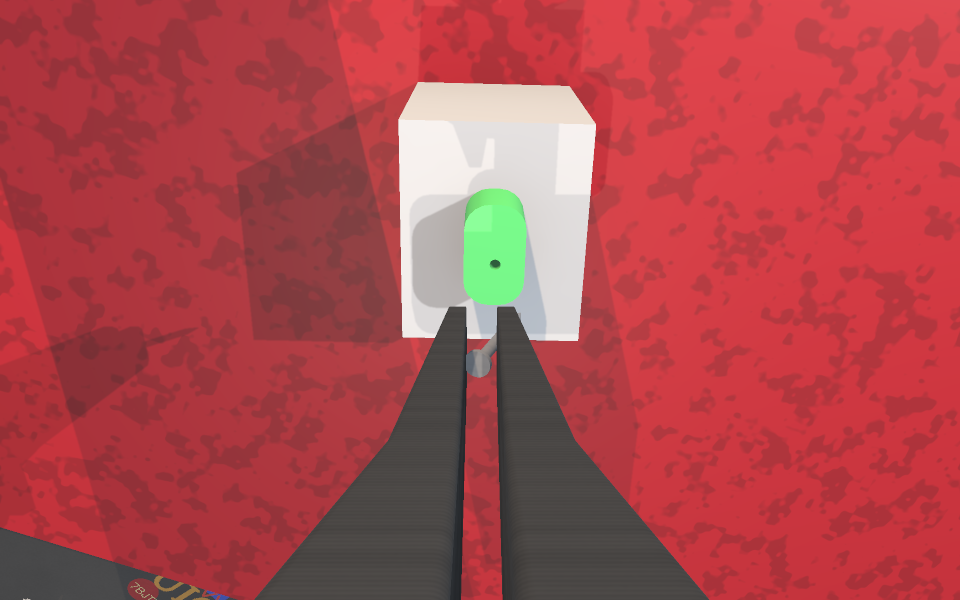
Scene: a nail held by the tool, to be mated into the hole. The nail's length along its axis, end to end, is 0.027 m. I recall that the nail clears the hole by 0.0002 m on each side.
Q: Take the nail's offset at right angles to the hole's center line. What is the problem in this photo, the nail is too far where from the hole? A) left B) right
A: B
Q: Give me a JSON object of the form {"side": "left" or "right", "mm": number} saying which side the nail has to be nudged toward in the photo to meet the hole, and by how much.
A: {"side": "left", "mm": 4.9}
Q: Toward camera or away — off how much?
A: 2.4 mm toward the camera.
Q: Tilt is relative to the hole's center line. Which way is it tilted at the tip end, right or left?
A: right
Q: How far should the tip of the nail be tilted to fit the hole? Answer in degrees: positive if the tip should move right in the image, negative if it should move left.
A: -19°
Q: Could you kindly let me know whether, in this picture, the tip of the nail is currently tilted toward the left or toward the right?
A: The tip is tilted toward the right.
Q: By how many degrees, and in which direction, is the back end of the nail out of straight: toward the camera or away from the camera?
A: 5°, toward the camera
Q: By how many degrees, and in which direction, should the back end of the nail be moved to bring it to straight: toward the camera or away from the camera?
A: 5°, away from the camera
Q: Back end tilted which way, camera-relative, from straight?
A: Toward the camera.
